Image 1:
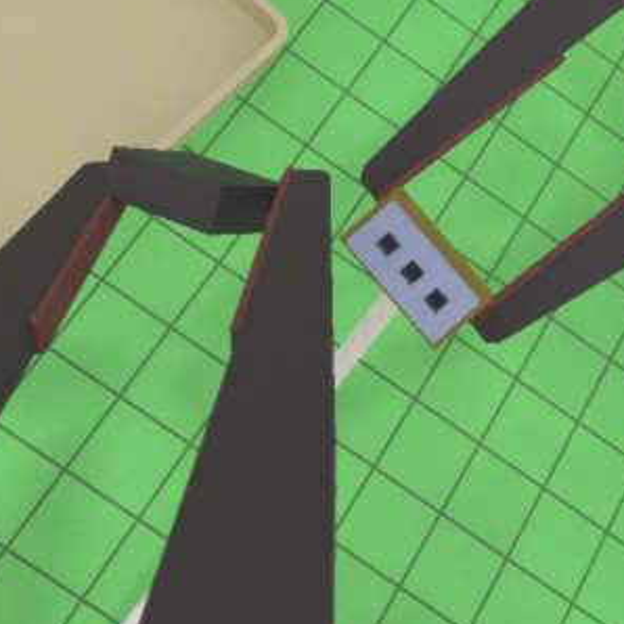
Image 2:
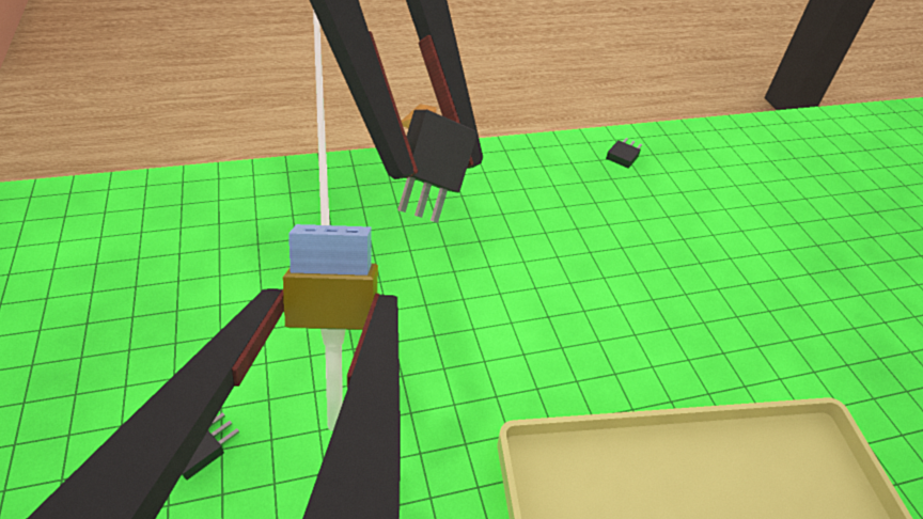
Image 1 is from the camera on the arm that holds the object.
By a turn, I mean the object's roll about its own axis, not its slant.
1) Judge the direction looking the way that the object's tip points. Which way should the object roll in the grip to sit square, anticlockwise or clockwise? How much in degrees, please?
anticlockwise, 15°

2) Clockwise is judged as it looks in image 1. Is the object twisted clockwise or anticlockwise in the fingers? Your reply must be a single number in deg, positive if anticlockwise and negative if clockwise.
-15

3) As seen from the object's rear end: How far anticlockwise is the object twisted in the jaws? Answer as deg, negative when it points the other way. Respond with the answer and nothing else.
-15
